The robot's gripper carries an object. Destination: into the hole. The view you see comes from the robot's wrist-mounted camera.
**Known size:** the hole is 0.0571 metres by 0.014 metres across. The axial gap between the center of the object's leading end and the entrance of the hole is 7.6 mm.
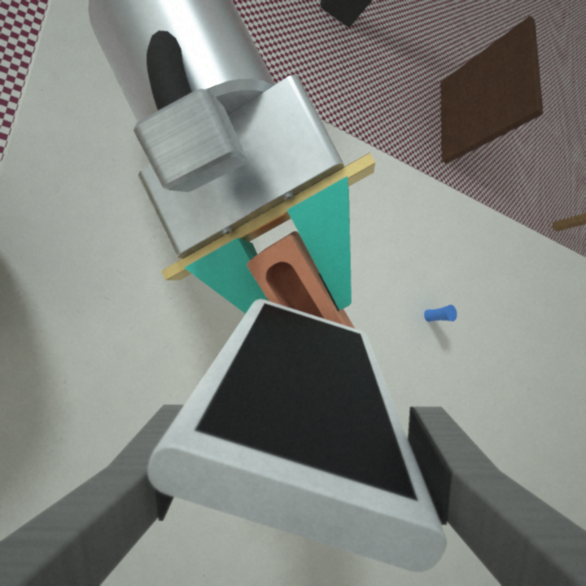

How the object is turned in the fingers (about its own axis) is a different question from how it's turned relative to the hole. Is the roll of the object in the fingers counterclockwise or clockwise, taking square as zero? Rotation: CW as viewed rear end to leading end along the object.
clockwise
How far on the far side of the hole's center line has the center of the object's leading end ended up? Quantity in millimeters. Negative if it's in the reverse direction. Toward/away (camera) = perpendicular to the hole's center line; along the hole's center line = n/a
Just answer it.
1.6
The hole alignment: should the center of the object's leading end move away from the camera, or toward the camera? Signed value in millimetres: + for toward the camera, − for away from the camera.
1.6
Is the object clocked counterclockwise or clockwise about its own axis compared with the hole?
counterclockwise
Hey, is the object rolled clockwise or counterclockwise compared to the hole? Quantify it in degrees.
41.4 degrees counterclockwise
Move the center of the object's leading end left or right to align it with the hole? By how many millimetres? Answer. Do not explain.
1.7 mm left
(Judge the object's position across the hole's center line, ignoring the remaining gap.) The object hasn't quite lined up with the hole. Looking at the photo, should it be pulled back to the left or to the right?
It should be pulled back to the left.
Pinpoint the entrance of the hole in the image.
[306, 317]
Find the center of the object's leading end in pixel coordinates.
[309, 325]
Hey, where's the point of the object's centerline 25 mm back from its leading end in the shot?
[307, 347]
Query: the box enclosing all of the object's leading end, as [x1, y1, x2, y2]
[252, 300, 366, 351]
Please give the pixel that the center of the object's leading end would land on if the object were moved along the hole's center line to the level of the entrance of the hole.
[309, 320]
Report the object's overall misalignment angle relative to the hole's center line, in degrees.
0.0
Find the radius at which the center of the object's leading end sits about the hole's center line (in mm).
2.3
